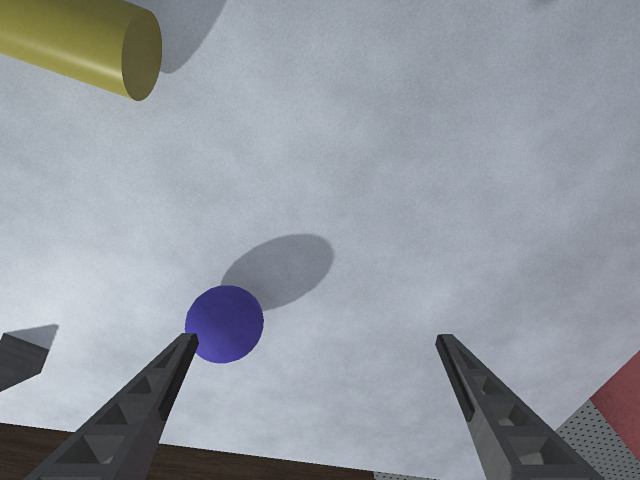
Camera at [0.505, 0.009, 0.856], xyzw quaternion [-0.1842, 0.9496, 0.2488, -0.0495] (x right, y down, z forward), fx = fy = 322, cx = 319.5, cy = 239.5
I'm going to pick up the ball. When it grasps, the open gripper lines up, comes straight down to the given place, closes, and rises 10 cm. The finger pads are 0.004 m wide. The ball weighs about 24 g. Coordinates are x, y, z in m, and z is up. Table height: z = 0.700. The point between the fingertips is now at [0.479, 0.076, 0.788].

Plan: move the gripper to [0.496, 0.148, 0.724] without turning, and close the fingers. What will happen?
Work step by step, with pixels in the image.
Open fingertips: [179, 329] and [304, 330]
Their height above the table: 0.024 m
Way in: clear.
The fingers overlap it by 0.018 m from their tips.
Width at the pads: 0.041 m
Once gripped, the pads press on it about 10° from head-on.
Weight: about 24 g
Center of mass: [225, 323], 0.002 m horizontally from the middle of where it's gripped
The pads can hold that.
Answer: It's held firmly, and lifts cleanly.

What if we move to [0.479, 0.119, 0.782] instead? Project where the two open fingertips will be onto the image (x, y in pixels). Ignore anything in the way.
[180, 403] and [368, 404]

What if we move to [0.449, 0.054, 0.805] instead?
[322, 364] and [621, 365]

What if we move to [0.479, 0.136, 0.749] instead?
[199, 359] and [344, 360]

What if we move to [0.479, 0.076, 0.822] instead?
[142, 466] and [489, 466]
